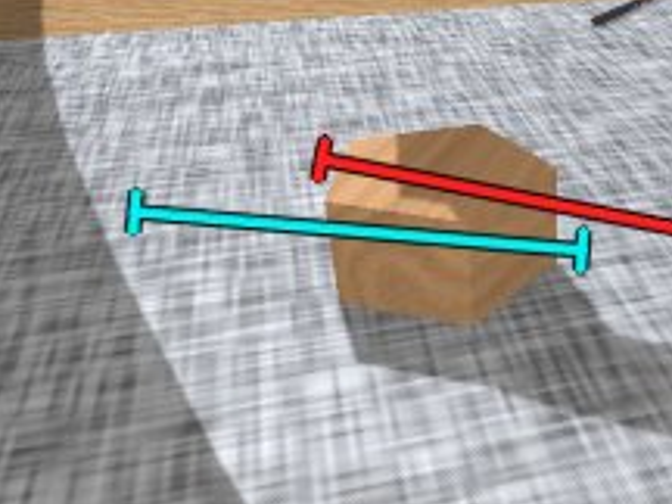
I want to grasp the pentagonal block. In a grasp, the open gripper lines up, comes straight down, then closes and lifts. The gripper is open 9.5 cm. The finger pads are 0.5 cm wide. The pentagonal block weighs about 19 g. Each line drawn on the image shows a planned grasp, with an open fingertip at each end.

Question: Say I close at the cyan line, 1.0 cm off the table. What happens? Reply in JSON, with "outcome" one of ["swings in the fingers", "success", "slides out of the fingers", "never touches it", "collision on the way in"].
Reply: {"outcome": "success"}
